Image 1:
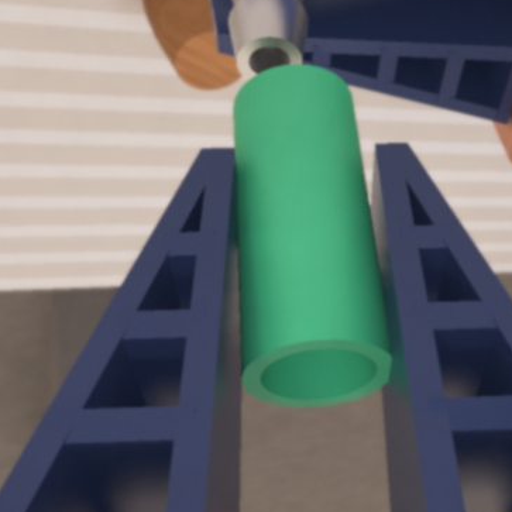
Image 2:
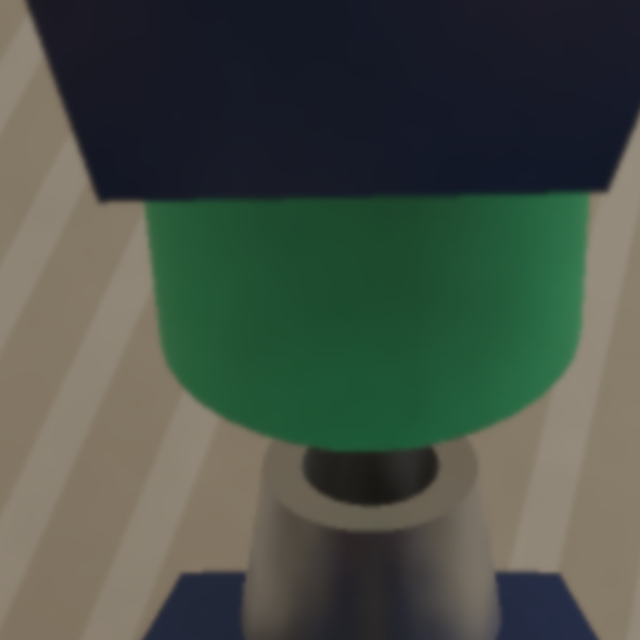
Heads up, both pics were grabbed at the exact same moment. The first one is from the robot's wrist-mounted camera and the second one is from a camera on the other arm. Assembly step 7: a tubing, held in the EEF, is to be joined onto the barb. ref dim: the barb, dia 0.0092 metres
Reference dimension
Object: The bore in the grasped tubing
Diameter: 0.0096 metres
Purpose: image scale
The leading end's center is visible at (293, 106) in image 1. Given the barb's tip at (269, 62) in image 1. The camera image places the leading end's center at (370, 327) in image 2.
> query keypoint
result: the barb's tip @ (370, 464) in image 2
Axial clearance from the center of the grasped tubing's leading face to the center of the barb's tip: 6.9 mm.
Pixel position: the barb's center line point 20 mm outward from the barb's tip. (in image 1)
(272, 204)

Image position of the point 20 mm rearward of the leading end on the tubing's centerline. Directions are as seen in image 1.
(308, 267)

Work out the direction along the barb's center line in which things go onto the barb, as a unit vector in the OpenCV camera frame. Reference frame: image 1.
[-0.05, -0.77, 0.64]

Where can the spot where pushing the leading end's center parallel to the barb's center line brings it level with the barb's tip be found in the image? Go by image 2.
(370, 508)

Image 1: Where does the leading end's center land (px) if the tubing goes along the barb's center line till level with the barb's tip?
(291, 62)

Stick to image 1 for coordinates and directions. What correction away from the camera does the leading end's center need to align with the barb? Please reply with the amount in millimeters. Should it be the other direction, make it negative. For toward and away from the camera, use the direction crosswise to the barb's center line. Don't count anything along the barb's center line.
-0.1

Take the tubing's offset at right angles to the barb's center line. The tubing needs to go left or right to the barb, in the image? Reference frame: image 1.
Left

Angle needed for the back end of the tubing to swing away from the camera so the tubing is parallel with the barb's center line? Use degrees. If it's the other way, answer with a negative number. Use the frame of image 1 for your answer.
-1.4

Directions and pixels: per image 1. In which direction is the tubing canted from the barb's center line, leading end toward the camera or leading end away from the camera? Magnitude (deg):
1.4 deg toward

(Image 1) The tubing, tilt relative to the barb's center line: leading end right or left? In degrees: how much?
2.1 deg left

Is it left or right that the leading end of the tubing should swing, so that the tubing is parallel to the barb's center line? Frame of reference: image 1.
Right
